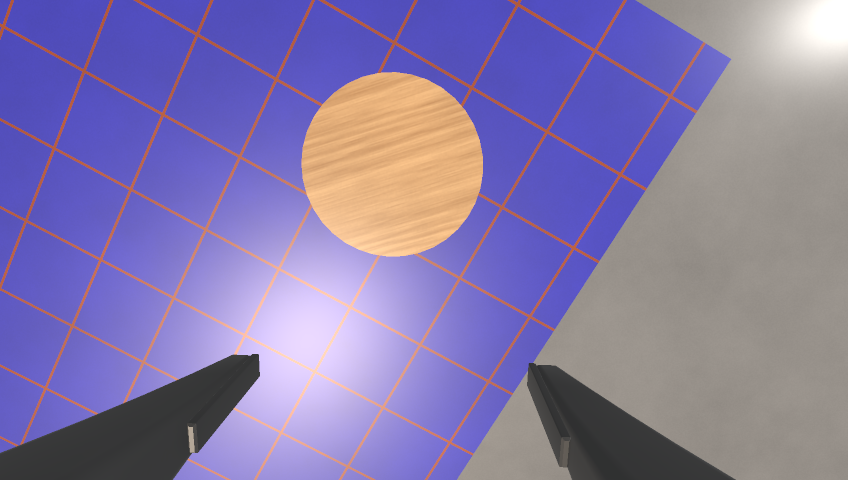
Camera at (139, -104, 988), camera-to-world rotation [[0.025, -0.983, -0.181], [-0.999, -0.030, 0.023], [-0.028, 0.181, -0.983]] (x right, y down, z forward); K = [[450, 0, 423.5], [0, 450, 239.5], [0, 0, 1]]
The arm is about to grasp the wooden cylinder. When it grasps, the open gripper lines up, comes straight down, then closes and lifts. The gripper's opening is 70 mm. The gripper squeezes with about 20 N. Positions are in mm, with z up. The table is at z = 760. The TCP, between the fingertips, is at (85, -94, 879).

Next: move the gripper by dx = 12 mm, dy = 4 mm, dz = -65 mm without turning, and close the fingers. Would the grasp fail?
Yes

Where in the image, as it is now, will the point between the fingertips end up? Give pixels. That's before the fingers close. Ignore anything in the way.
(399, 265)

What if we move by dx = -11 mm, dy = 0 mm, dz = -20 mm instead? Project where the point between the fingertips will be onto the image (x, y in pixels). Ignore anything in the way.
(398, 372)
